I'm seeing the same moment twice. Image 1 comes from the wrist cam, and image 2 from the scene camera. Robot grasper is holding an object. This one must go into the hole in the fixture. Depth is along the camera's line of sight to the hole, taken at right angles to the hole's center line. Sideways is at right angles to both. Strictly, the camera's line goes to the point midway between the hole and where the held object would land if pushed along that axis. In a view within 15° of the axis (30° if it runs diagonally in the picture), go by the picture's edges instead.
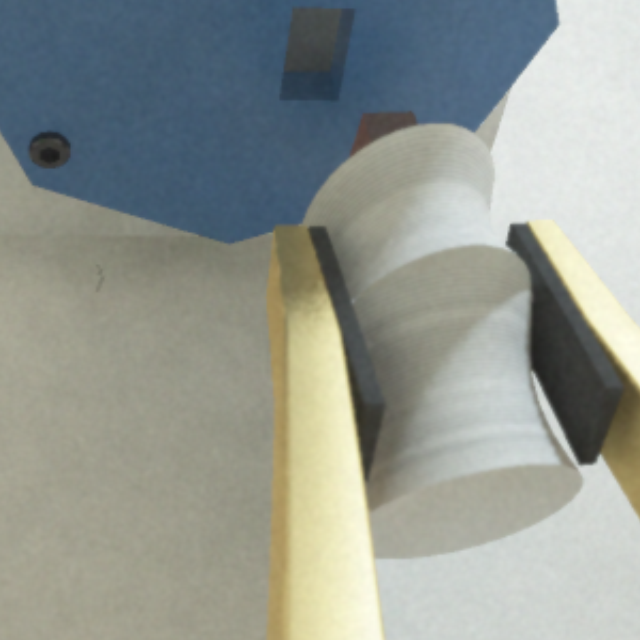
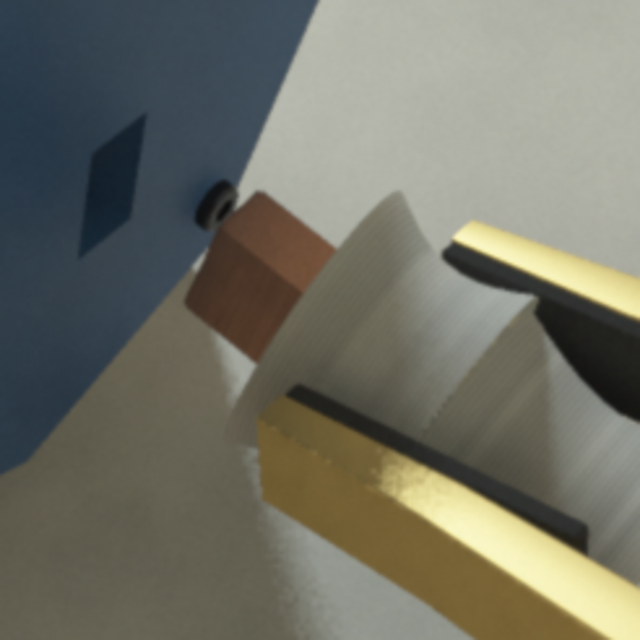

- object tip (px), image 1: [376, 144]
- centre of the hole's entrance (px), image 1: [316, 55]
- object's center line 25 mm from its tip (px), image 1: [415, 296]
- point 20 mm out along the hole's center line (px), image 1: [341, 150]
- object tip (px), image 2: [219, 246]
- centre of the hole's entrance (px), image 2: [112, 186]
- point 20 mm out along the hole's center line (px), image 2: [261, 289]
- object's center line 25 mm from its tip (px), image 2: [404, 393]
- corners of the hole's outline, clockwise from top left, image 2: [91, 153], [147, 110], [131, 218], [77, 261]
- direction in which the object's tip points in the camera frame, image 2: [-0.75, -0.60, 0.27]
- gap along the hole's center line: 9 mm
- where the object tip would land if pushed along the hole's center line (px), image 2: [154, 201]
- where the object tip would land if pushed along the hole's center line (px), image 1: [364, 103]

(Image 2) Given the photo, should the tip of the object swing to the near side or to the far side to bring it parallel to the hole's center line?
far side

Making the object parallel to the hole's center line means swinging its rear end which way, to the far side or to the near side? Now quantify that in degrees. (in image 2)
10° to the near side

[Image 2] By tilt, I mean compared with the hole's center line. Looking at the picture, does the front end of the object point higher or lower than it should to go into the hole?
higher

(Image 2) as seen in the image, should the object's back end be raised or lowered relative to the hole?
it should be raised.

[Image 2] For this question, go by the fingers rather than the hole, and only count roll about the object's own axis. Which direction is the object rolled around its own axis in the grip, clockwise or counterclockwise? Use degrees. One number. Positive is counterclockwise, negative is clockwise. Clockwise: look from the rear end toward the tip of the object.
0

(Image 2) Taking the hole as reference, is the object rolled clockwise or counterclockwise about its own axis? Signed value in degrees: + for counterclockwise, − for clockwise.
0

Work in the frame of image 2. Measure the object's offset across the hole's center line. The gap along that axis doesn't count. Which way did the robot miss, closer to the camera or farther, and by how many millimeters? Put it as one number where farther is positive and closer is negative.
+12 mm

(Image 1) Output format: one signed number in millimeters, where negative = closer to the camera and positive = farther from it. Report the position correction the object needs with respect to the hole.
-11
